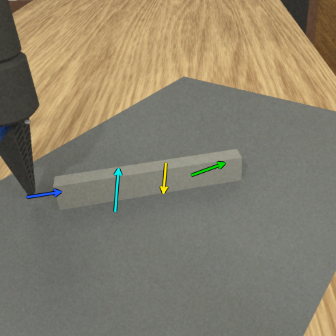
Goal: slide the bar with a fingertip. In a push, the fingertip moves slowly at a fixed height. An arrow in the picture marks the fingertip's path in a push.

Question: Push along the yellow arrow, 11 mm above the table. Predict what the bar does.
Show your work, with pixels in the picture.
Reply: The push goes from (165, 163) to (163, 192).
In the picture, it goes mostly down.
The center of mass is at (151, 178).
The push's line passes right of the center of mass.
Pushing down, right of the center of mass, turns it clockwise.
Answer: It slides, and turns clockwise by about 25° (seen from above).
